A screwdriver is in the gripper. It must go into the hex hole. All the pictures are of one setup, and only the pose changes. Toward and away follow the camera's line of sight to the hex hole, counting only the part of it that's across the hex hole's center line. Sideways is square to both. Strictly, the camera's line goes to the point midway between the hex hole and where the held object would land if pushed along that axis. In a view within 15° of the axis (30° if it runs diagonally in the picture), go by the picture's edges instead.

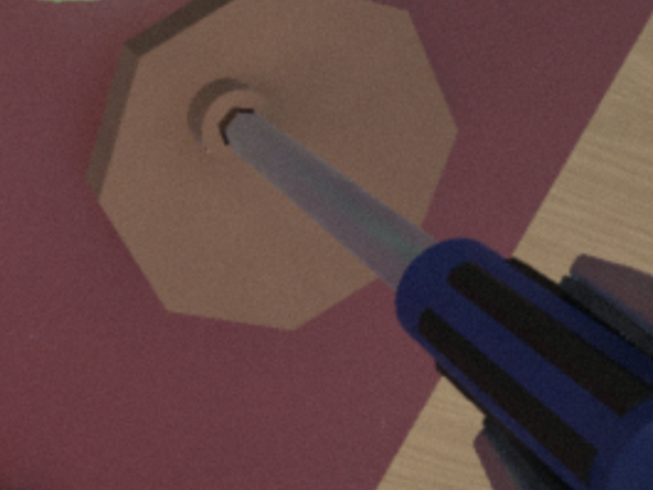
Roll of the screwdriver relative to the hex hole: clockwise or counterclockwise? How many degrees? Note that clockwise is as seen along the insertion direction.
0°

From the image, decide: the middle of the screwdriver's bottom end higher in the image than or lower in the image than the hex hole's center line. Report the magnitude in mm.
0 mm
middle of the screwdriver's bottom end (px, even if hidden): (244, 131)

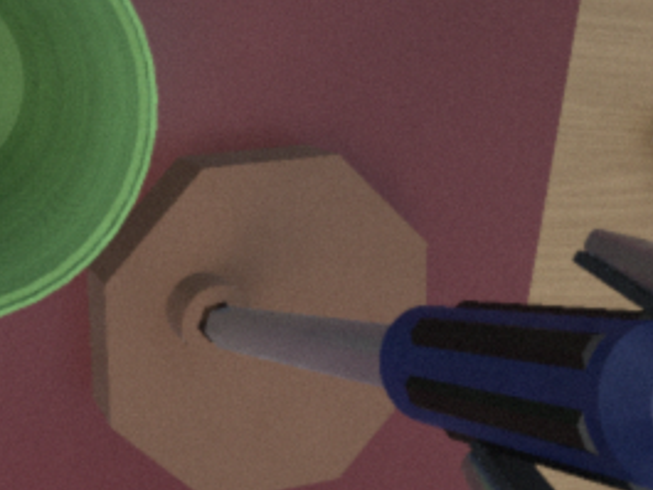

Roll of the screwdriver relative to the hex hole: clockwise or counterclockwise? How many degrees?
3° clockwise

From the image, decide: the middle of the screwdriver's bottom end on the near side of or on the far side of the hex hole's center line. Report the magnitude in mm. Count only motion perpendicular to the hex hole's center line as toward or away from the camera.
0 mm
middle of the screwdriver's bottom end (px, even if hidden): (223, 326)

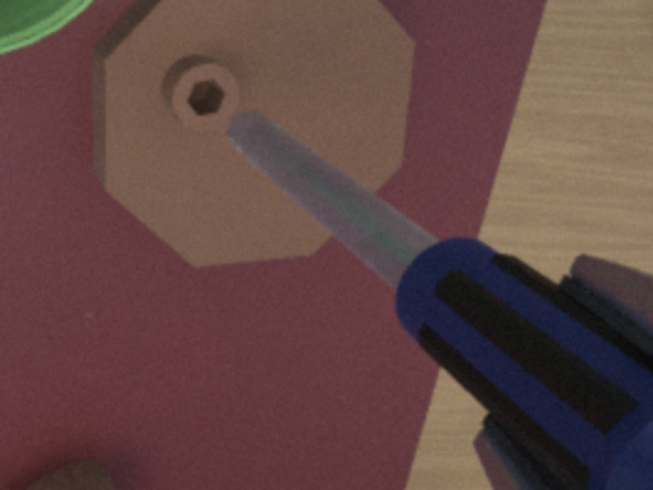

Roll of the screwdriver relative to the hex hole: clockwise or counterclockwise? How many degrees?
0°

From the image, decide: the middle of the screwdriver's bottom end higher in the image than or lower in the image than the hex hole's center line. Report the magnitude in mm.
0 mm
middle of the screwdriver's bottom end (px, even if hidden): (245, 129)

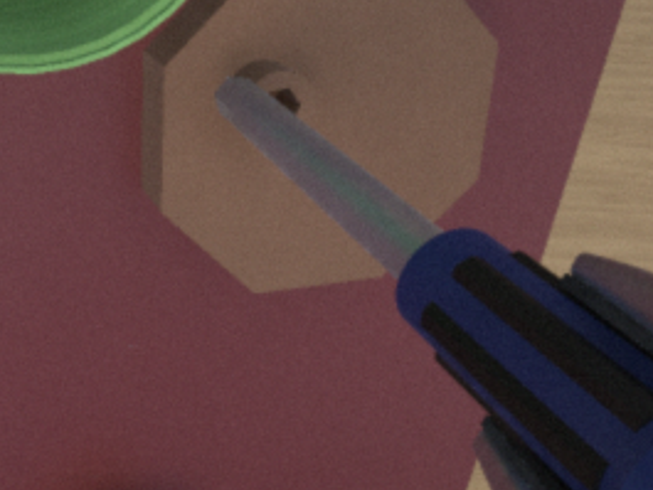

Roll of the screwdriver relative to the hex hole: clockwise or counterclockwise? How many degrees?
16° clockwise

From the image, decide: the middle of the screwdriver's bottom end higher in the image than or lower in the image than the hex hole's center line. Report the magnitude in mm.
4 mm higher
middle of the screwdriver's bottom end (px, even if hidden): (233, 95)
